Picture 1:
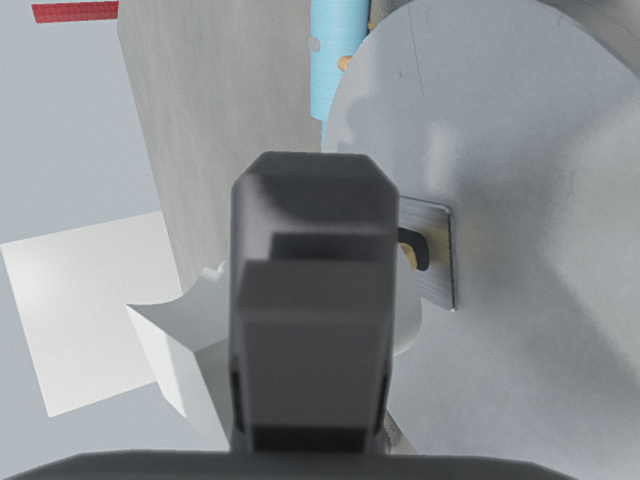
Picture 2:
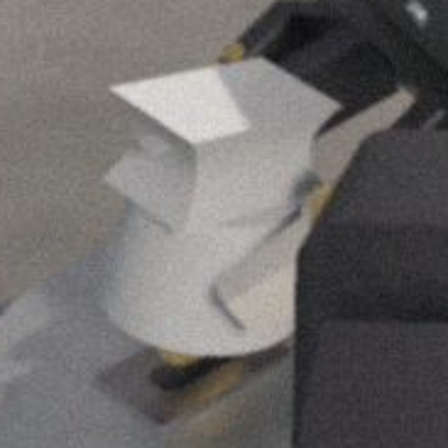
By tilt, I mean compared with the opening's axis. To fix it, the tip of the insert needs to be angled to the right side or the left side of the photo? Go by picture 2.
It needs to be angled to the right side.

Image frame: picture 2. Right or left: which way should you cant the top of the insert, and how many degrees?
Left, 13 degrees

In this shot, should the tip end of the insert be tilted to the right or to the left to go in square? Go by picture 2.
It should be tilted to the right.

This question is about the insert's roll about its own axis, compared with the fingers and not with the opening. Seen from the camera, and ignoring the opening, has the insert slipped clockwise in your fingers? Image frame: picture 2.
No

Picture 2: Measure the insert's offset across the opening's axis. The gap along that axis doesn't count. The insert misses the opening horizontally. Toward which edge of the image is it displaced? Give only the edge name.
right

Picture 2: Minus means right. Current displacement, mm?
-1 mm

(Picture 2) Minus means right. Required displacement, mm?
1 mm

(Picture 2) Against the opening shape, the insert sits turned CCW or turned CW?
CCW

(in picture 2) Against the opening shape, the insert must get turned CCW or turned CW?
CW
